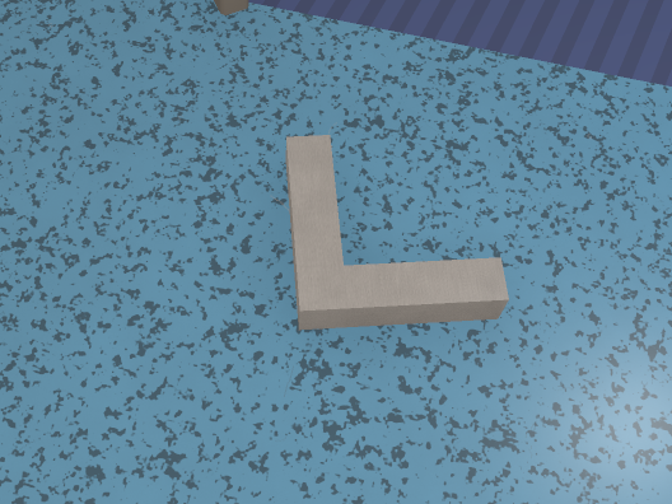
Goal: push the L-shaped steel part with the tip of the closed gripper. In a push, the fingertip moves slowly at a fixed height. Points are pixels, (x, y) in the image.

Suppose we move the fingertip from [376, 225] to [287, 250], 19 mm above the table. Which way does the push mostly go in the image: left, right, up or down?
left

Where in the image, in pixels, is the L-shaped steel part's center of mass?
[360, 256]

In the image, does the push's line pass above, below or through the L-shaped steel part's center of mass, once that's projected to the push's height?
Above it

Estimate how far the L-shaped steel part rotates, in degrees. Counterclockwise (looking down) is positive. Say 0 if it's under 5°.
18
